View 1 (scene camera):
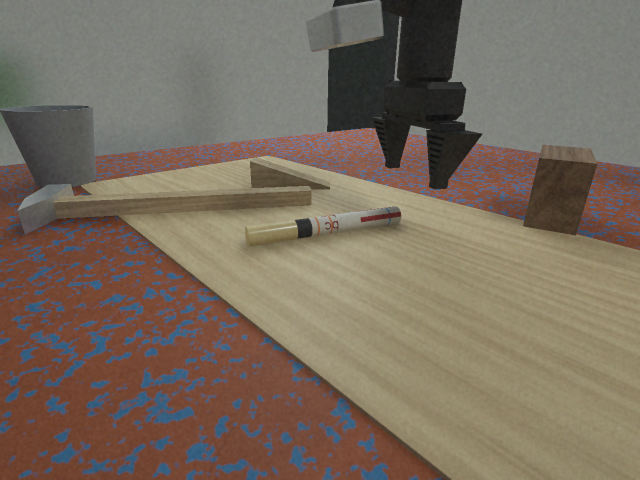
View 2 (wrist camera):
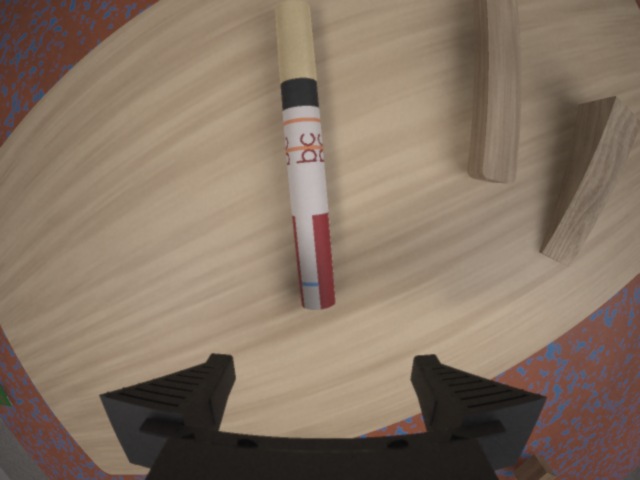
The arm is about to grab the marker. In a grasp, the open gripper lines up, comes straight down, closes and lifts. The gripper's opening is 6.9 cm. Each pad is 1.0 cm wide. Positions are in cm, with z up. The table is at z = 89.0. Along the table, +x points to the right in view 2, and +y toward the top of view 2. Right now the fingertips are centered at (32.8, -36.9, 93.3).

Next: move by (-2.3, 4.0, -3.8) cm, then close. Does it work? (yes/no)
yes

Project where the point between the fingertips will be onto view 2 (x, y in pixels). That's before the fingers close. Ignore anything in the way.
(273, 248)

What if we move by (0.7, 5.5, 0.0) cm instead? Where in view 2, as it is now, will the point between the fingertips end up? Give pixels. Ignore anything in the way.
(346, 229)
